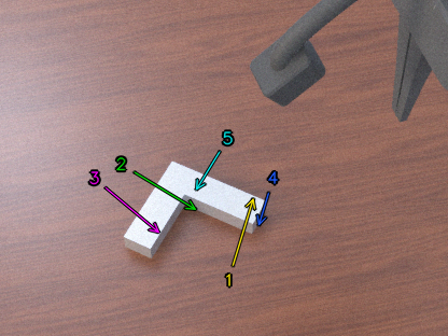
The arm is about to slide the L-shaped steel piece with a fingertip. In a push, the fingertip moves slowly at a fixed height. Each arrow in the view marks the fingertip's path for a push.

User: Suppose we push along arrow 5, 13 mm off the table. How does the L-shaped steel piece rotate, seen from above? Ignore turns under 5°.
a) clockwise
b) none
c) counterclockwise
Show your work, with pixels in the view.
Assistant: The push goes from (219, 151) to (196, 189).
In the view, it goes mostly down.
The center of mass is at (189, 206).
The push's line passes through the center of mass.
Pushing down, through the center of mass, slides it with almost no turn.
Answer: b
